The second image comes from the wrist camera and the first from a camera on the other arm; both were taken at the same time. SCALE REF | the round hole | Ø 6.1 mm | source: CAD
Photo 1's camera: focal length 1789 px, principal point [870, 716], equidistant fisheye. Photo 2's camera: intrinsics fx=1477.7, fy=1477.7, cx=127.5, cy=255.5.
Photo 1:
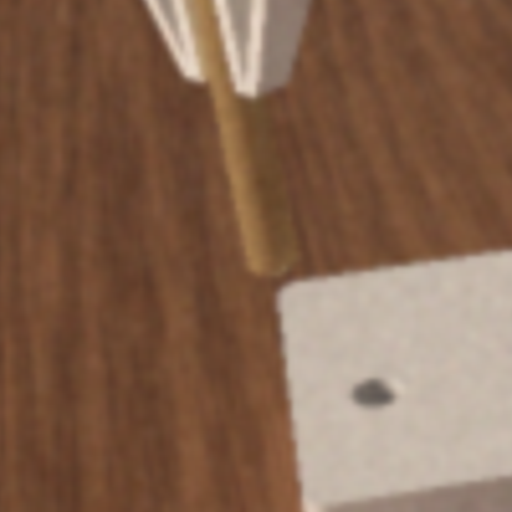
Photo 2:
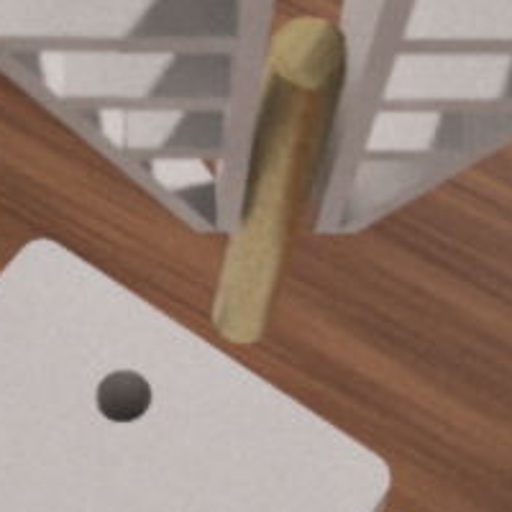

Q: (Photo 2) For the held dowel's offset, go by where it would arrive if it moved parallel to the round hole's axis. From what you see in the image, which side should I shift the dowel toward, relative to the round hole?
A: The left
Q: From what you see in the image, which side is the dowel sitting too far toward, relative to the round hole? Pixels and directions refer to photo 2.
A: The right
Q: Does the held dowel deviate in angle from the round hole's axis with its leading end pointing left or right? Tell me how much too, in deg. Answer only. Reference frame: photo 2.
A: 7° left
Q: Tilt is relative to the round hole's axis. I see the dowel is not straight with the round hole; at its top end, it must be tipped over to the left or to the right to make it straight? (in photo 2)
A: It must be tipped to the left.
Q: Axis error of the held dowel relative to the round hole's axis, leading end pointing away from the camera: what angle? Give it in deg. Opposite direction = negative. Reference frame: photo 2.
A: 1
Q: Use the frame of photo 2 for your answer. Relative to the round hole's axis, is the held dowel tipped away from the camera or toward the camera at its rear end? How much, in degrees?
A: 1° toward
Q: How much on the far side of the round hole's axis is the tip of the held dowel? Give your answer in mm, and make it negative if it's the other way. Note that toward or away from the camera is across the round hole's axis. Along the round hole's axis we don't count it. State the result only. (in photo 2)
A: 1.1
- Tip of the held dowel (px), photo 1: [275, 266]
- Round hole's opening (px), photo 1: [376, 392]
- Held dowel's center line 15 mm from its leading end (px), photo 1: [250, 148]
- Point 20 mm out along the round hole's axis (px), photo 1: [359, 244]
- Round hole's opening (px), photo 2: [123, 396]
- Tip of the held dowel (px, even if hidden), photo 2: [241, 317]
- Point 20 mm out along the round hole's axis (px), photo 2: [105, 321]
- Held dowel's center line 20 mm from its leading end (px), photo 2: [265, 225]
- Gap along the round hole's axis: 14.0 mm
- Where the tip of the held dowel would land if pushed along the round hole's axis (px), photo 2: [243, 370]
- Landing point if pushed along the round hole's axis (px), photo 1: [289, 365]
